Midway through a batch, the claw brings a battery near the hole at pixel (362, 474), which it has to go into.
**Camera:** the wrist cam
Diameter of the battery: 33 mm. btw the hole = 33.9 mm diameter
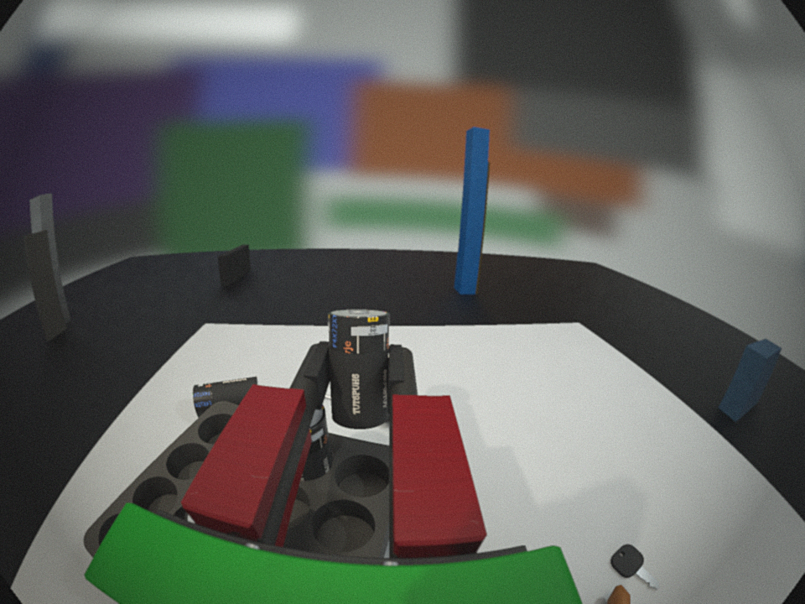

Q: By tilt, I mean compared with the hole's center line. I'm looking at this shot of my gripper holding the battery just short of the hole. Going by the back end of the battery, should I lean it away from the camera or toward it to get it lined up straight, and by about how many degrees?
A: Toward the camera, 16°
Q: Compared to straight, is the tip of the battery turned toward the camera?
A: Yes
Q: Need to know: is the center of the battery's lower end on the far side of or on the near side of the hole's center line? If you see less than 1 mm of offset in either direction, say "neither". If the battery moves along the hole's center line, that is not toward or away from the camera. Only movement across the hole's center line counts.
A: Far side
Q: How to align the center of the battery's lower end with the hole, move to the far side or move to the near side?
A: Near side
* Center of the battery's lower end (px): (359,416)
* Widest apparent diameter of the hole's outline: 56 px
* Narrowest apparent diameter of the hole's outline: 42 px
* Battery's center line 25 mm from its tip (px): (359,376)
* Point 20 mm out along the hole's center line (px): (361,454)
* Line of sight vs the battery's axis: 64°
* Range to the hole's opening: 19.2 cm
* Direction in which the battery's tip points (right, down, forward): [-0.02, 1.00, 0.08]
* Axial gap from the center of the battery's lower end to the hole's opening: 32.6 mm
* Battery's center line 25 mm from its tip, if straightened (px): (358,382)
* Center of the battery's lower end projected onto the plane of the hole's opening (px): (361,453)
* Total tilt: 16°
